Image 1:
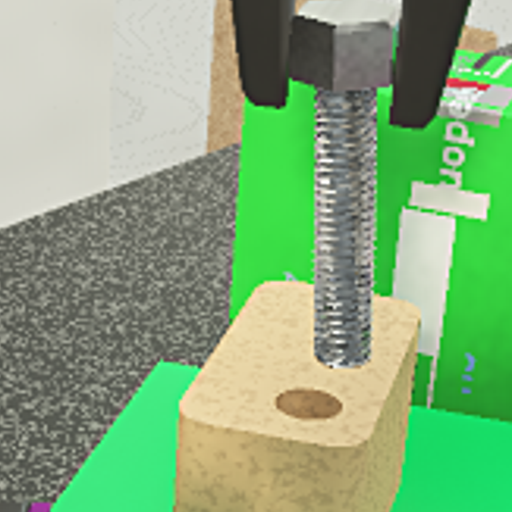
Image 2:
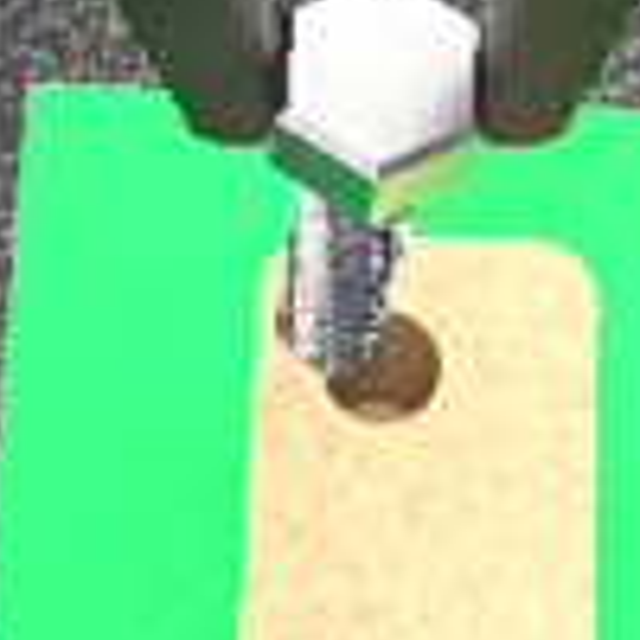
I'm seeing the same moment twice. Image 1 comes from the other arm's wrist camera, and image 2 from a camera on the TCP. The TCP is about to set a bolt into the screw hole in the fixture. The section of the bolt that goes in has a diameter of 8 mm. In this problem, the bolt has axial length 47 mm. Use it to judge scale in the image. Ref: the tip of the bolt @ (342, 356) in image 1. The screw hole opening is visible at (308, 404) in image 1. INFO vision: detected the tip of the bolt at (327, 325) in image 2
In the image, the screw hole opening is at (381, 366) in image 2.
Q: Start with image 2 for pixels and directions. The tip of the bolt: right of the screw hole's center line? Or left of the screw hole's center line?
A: left
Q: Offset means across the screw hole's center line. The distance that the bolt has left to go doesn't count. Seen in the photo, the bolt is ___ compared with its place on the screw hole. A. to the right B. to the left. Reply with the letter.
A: B
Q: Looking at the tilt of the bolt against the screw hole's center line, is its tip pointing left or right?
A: left
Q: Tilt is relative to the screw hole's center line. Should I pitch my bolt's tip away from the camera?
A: Yes.
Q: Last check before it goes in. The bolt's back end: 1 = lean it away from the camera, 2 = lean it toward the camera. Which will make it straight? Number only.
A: 2
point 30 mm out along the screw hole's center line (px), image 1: (328, 197)
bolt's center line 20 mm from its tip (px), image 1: (344, 217)
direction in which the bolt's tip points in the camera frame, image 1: [-0.01, 0.88, 0.48]
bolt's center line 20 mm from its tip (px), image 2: (348, 228)
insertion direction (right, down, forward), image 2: [-0.01, 0.33, 0.94]
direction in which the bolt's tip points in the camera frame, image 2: [-0.09, 0.37, 0.93]
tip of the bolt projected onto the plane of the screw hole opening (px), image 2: (328, 356)
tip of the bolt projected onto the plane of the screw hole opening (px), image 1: (337, 411)
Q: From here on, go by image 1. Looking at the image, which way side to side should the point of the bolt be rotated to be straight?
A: Left
